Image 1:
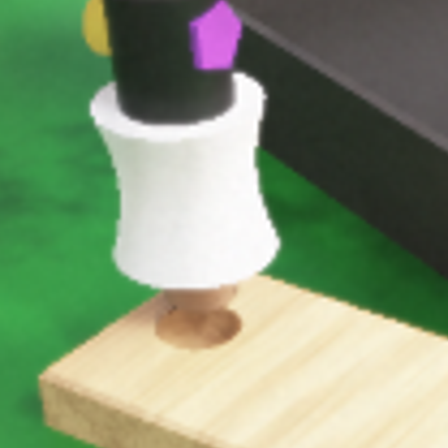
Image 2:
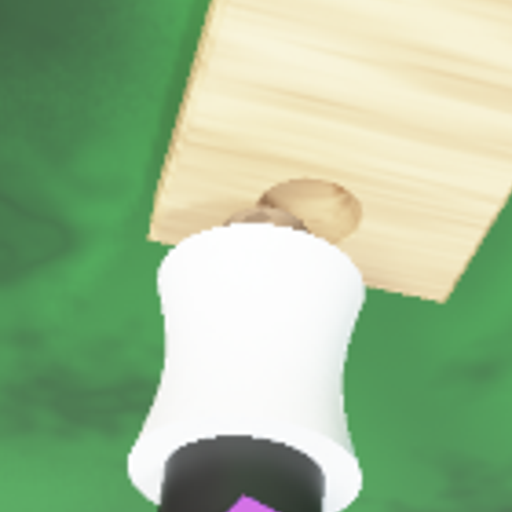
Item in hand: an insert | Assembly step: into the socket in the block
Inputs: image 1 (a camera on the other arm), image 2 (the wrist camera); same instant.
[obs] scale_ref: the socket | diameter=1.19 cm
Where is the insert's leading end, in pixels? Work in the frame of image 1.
(202, 294)
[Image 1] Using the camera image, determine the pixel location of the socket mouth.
(198, 326)
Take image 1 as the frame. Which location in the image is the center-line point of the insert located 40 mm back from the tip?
(168, 25)
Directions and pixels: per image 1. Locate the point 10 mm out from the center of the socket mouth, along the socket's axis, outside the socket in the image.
(192, 264)
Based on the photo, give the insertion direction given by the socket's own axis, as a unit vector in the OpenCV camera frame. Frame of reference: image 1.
[-0.03, 0.78, 0.62]
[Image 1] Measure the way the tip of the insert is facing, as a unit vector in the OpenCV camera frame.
[-0.01, 0.79, 0.62]
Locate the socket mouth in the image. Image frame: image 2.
(309, 214)
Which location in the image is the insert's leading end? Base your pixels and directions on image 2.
(265, 235)
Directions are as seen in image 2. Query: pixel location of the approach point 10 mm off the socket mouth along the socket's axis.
(305, 285)
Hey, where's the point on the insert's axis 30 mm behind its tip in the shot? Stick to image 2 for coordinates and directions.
(244, 480)
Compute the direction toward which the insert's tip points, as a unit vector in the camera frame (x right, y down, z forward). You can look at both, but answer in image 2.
[0.05, -0.71, 0.70]
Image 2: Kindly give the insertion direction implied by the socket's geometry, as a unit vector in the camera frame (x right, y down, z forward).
[0.05, -0.70, 0.72]
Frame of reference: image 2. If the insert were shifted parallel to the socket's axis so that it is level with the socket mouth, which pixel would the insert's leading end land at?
(266, 220)
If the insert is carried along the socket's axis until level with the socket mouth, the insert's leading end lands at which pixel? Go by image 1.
(203, 307)
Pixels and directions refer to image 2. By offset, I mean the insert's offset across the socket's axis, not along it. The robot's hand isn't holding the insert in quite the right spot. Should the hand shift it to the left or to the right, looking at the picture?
It should shift it to the right.
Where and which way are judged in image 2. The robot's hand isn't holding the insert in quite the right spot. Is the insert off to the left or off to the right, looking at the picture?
It's off to the left.
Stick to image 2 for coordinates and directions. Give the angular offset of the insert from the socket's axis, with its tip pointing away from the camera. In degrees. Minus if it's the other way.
-2
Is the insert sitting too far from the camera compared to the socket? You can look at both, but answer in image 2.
Yes
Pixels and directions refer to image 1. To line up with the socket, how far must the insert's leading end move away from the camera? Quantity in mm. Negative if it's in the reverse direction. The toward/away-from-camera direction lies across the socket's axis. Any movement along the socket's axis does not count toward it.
-4.9
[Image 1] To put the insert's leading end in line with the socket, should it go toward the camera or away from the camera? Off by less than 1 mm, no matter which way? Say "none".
Toward
